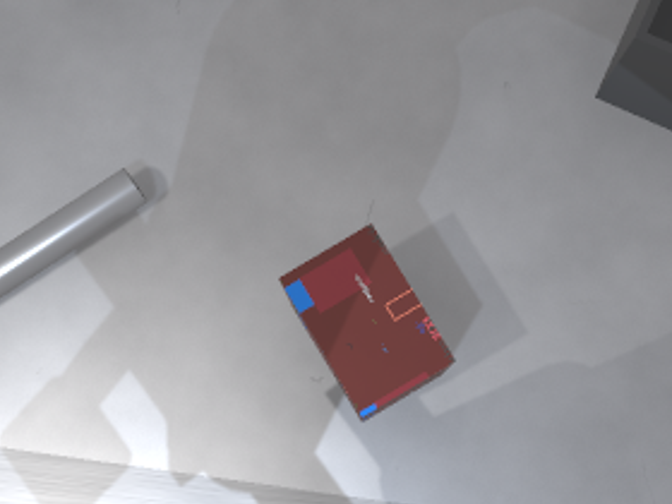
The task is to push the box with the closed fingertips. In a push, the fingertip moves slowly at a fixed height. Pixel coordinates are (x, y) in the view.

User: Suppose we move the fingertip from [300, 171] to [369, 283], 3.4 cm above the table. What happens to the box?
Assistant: It slides, and turns clockwise by about 5° (seen from above).
